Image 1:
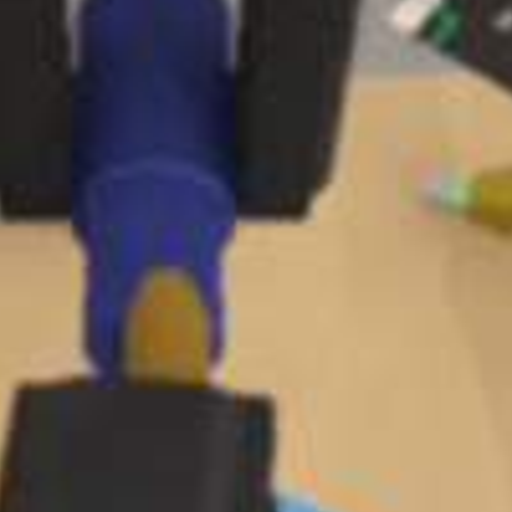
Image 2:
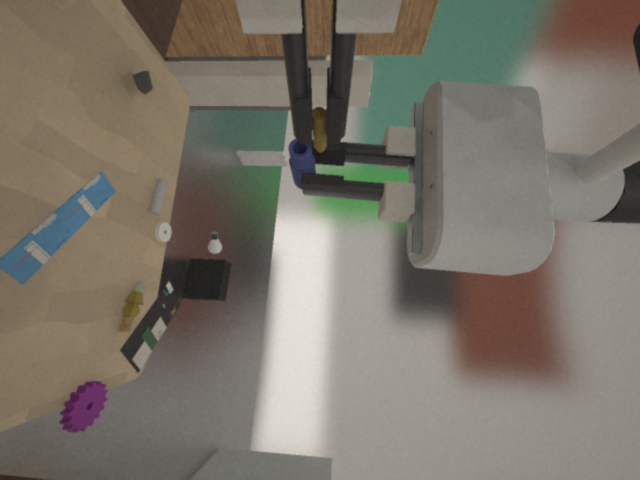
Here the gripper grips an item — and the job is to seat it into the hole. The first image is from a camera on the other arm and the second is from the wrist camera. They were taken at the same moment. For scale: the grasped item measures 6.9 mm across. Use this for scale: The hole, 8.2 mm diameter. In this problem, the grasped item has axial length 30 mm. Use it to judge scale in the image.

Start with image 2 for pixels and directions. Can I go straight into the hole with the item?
No. Move the item 11.5 mm to the left and 3.4 mm away from the viewer. Then guide it straight in.
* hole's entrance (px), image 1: (153, 351)
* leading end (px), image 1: (167, 283)
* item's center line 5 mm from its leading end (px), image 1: (167, 332)
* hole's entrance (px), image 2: (299, 147)
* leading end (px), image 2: (320, 149)
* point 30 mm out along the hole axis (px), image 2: (293, 111)
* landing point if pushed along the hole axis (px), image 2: (320, 150)
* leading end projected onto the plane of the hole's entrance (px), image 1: (166, 266)
